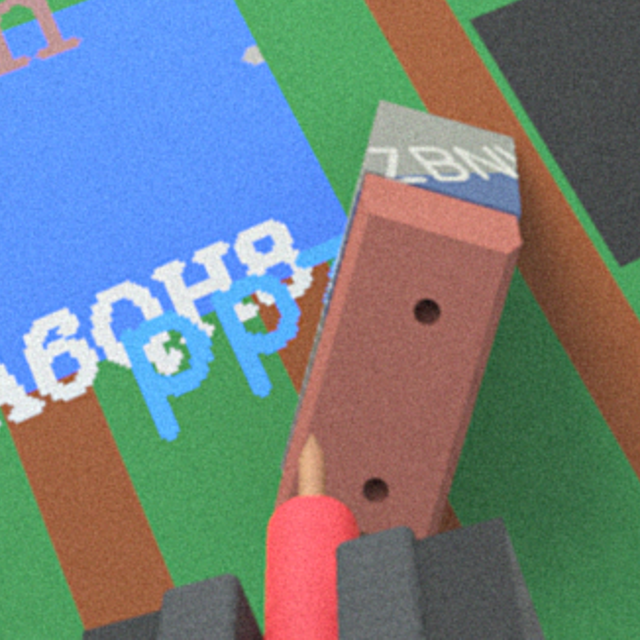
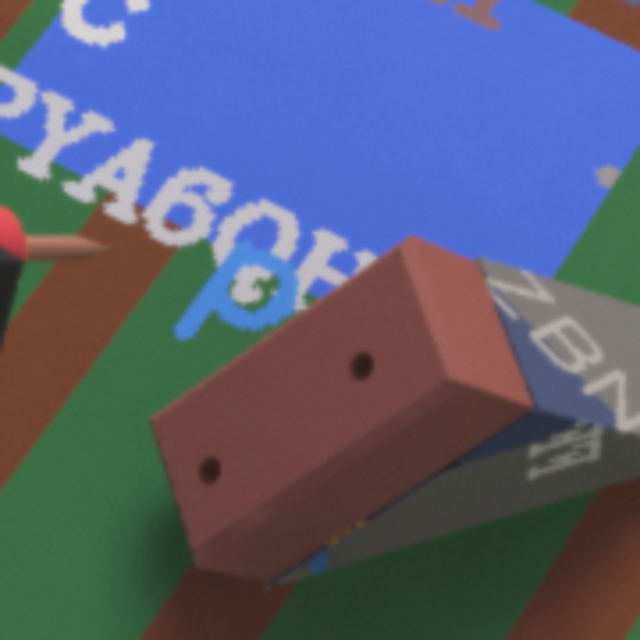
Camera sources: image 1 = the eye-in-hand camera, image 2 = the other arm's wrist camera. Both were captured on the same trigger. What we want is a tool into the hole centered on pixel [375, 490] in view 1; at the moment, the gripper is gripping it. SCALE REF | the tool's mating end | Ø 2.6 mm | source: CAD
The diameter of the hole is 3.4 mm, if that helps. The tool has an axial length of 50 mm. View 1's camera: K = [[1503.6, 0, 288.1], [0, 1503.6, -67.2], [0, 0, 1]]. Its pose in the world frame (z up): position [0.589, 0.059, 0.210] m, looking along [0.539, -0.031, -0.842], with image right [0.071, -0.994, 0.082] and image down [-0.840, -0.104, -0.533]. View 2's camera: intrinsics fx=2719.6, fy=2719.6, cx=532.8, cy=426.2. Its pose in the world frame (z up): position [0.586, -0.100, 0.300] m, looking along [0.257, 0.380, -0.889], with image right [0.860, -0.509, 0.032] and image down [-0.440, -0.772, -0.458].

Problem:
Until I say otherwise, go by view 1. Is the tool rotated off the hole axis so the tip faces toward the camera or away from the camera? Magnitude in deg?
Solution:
Toward, 13 deg
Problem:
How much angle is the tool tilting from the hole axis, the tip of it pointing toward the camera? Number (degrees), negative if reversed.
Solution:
13
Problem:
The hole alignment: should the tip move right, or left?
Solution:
Right
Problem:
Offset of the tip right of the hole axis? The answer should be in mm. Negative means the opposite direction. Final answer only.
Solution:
-7.9
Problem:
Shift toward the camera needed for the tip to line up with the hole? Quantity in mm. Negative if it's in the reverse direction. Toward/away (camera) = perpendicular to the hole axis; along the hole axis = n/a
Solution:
-19.0
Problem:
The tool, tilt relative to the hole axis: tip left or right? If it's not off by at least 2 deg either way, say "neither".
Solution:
Left
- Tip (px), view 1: [312, 435]
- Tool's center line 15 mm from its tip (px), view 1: [313, 535]
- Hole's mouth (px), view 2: [209, 470]
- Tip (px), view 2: [108, 249]
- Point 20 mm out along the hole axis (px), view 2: [92, 437]
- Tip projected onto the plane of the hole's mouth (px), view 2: [295, 317]
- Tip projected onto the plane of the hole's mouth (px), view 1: [333, 333]
